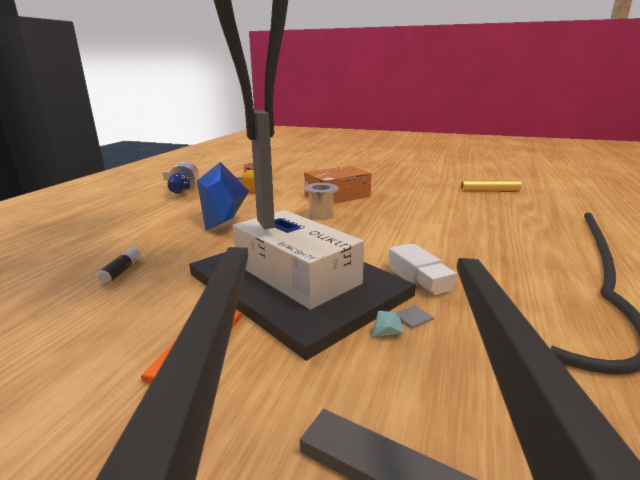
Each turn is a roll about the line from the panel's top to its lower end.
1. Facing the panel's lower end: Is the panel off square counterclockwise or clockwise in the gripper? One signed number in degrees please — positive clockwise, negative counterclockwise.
-20
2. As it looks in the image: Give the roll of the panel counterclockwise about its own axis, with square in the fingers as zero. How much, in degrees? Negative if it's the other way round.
-20
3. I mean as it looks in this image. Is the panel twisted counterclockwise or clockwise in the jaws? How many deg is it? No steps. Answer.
clockwise, 20°
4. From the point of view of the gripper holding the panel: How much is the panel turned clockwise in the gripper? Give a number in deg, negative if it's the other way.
20
